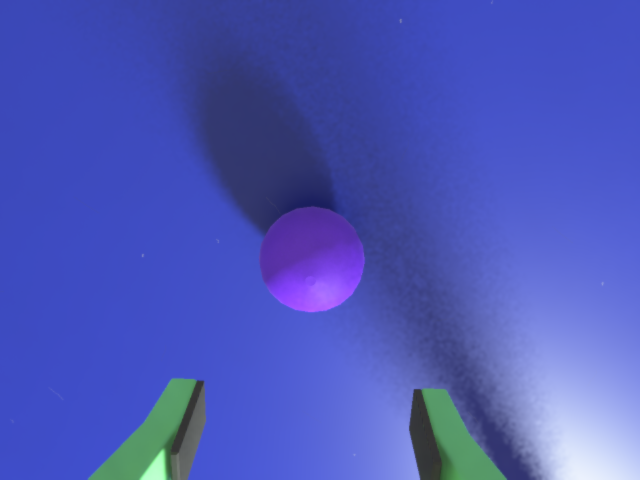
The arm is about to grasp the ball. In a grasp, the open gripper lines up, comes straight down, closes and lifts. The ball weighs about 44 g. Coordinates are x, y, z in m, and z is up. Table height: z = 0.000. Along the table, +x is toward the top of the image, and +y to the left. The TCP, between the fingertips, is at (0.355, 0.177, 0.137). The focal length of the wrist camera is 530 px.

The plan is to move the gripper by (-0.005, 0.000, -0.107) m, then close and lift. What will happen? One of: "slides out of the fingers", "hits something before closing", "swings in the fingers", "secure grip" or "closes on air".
secure grip

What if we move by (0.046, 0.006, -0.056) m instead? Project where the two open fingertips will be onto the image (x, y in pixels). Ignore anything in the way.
(211, 202) and (378, 209)

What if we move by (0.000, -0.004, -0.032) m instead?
(234, 345) and (408, 352)

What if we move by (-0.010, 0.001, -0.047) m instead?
(230, 347) and (388, 353)

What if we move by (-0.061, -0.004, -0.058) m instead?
(251, 434) and (391, 439)

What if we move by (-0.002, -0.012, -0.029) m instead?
(256, 352) and (430, 359)

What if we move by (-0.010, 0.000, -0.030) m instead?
(224, 370) and (395, 377)
